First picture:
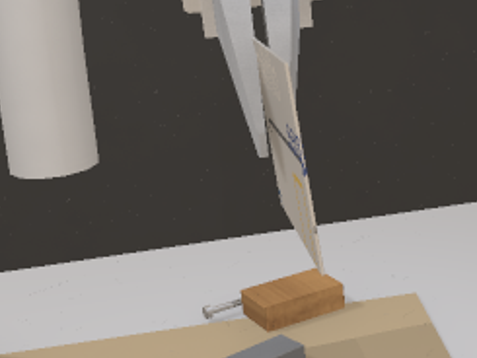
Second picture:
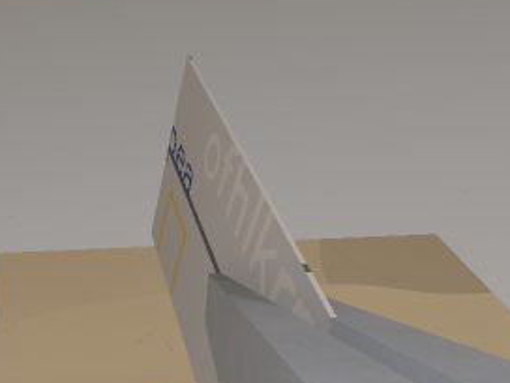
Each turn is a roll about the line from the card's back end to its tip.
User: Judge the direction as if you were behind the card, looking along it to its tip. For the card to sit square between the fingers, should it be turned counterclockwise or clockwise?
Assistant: Counterclockwise

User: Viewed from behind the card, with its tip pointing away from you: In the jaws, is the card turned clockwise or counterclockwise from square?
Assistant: Clockwise

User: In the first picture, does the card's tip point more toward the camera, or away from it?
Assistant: Toward

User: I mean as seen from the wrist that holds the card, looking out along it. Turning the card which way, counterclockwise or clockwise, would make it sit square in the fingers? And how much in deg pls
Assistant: Counterclockwise, 3°
